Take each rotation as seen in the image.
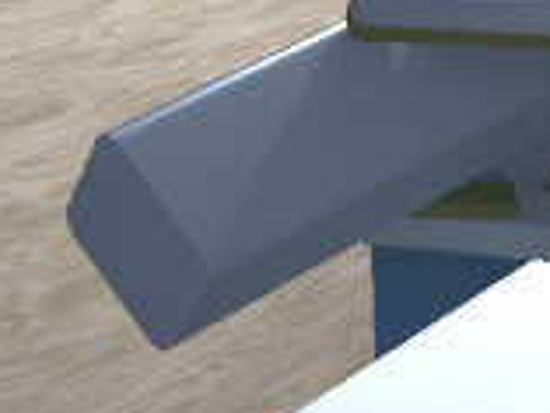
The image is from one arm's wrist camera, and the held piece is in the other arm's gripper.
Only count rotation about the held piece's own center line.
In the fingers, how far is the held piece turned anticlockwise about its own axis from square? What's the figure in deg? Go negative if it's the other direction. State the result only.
-20
